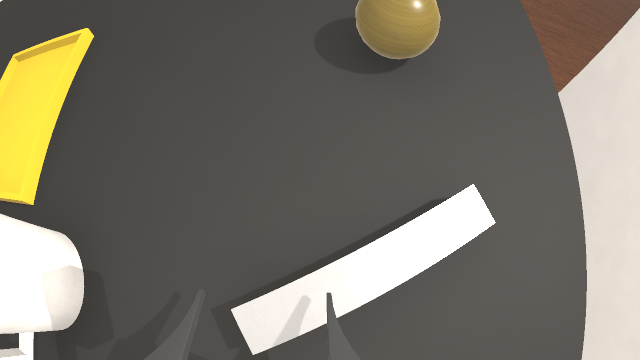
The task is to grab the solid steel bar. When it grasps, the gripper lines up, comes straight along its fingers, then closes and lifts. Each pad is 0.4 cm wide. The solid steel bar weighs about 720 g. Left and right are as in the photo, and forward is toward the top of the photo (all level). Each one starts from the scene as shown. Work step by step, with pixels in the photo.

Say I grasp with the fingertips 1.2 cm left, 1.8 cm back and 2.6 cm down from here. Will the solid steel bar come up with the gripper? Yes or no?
Open fingertips: (200, 321) and (301, 326)
Their height above the table: 1.3 cm
Way in: a finger hits the solid steel bar at (301, 330).
Answer: No

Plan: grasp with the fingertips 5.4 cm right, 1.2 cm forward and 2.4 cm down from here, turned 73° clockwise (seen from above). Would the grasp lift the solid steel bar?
Open fingertips: (358, 220) and (393, 317)
Their height above the table: 1.5 cm
Way in: clear.
The fingers overlap it by 1.9 cm from their tips.
Width at the pads: 2.7 cm
Once gripped, the pads press on it about 10° from head-on.
Weight: about 720 g
Center of mass: (370, 270)
The pads can hold that.
Answer: Yes.

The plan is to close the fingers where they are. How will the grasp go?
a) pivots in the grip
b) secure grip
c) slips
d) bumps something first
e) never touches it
Open fingertips: (204, 291) and (326, 294)
Their height above the table: 3.9 cm
Way in: clear.
Between the pads: nothing. They close 1.5 cm to the side of it.
Answer: e
